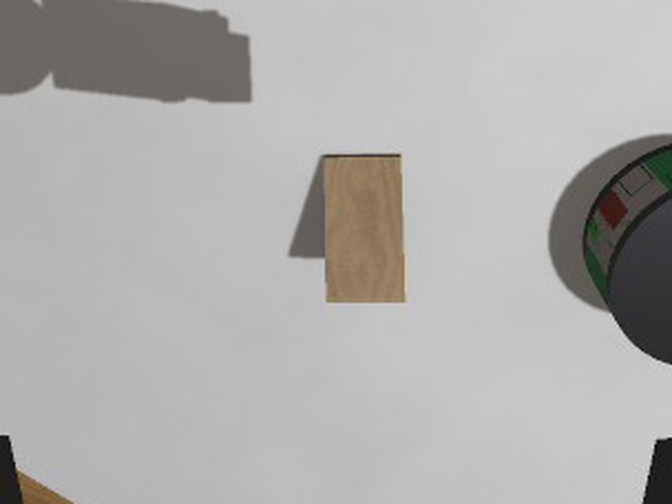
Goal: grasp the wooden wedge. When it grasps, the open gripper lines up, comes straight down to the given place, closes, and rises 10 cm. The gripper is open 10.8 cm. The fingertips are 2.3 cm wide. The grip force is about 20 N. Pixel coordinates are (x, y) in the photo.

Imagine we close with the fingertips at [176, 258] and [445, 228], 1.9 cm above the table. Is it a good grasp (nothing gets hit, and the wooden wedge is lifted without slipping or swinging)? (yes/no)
yes
